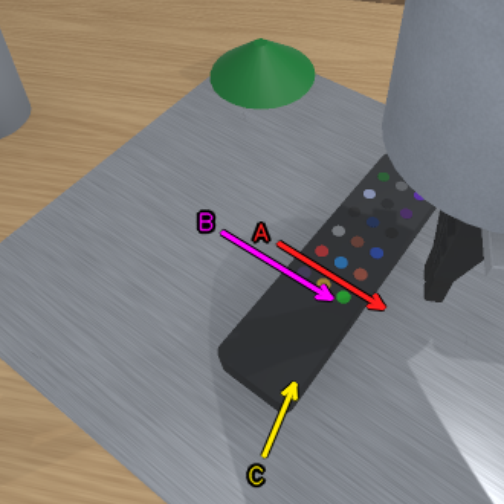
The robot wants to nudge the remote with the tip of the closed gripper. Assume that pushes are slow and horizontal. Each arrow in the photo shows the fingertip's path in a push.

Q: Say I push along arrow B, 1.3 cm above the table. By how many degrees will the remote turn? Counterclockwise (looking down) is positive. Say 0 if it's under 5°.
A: 22
